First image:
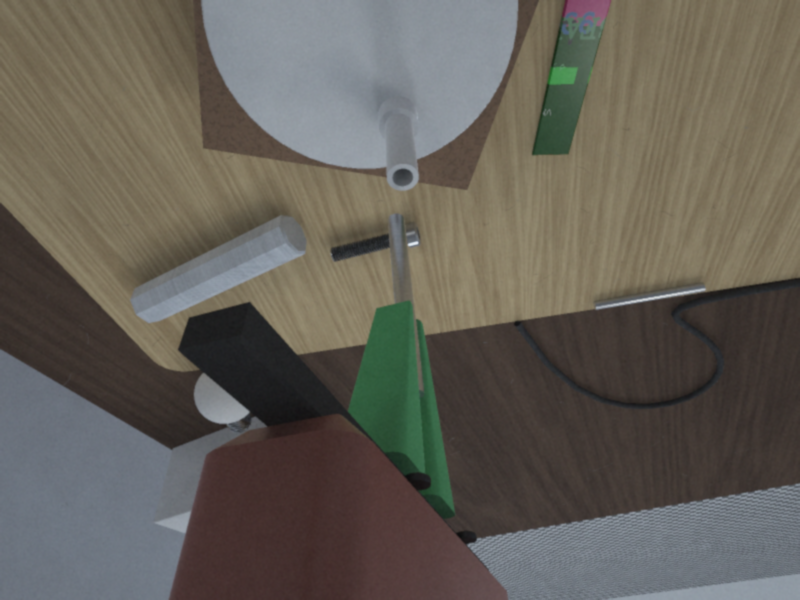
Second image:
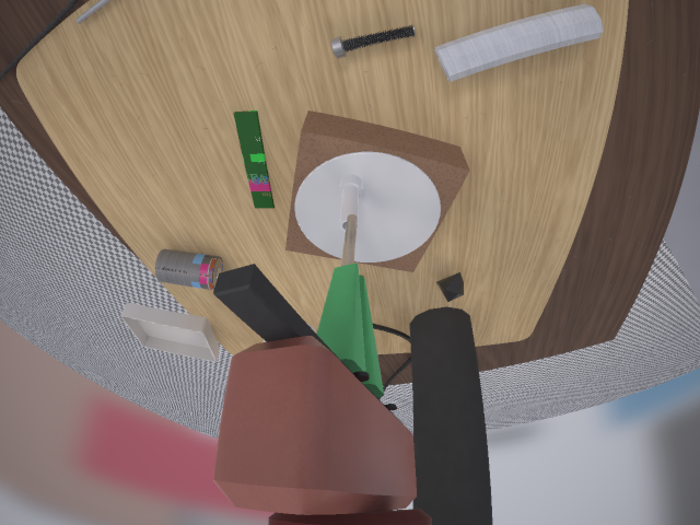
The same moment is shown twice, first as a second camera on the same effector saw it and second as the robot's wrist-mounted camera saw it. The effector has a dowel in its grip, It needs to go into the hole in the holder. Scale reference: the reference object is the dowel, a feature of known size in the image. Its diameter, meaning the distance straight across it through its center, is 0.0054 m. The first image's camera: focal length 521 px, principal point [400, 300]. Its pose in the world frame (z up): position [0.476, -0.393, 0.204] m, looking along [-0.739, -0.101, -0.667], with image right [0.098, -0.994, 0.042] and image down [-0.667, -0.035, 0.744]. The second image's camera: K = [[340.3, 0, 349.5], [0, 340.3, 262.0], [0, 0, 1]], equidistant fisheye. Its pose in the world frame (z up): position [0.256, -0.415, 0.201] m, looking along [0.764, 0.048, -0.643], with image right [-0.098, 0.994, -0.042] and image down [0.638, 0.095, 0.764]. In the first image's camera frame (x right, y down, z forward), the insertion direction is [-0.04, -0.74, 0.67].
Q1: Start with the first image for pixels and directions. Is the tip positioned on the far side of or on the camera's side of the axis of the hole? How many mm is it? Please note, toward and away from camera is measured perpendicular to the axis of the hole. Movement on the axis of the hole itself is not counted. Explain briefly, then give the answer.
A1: The first image: tip at [396, 220], hole at [402, 177]
The second image: tip at [352, 218], hole at [348, 226]
Let g be the gap along the axis, d the offset away from the first image's camera, and s the offset to the right in the first image
s ≈ -3.0 mm
In the first image it looks 12.9 mm out along the axis: 0.57 g + 0.82 d + 0.01 s = 12.9
In the second image it looks -3.9 mm out along the axis: 0.69 g - 0.72 d + 0.07 s = -3.9
Solving: g = 6.4 mm, d = 11.3 mm
Answer: far side, 11.3 mm
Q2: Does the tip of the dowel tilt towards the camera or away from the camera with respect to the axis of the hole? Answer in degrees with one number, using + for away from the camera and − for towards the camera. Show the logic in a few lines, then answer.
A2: If it were straight, the dowel would be seen about 39° from end-on
It's seen about 43° from end-on
Its back end leans 43 - 39 = 4° away from the camera, so its tip points towards the camera
Answer: -4
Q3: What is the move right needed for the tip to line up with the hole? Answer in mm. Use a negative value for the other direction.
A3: 3.0
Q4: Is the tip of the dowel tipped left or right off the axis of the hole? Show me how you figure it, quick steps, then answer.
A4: Tip at [396, 220]
30 mm back along its center line: [403, 293]
If it were straight, that would be at [400, 289]
The difference has a component of 2.9 px right
At about 3.59 px/mm, that's 2.9 / 3.59 = 0.8 mm
Its back end leans asin(0.8 / 30) = 2° that way, so its tip points left
Answer: left
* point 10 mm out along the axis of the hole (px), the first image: [404, 197]
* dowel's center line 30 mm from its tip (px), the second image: [347, 262]
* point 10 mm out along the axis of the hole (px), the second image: [347, 239]
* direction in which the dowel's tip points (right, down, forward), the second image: [0.07, -0.73, 0.68]
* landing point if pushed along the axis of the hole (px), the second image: [352, 210]
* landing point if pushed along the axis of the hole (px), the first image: [395, 207]
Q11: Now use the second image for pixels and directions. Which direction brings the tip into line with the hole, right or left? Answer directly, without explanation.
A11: left
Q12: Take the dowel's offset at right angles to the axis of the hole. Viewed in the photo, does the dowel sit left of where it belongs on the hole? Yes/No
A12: No
